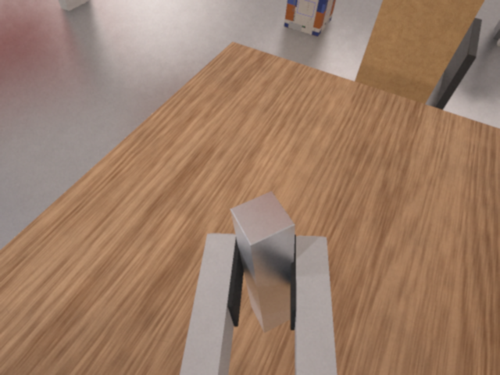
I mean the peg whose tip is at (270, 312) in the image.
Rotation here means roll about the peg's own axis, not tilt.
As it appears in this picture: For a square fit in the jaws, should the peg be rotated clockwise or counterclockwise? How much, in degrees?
30° clockwise

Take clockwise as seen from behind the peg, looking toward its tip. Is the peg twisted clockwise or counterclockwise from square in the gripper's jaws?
Counterclockwise

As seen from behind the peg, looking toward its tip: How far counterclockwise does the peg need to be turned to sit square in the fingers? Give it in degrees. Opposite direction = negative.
-30

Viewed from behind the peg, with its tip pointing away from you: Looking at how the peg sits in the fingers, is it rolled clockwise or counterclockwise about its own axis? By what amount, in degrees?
30° counterclockwise
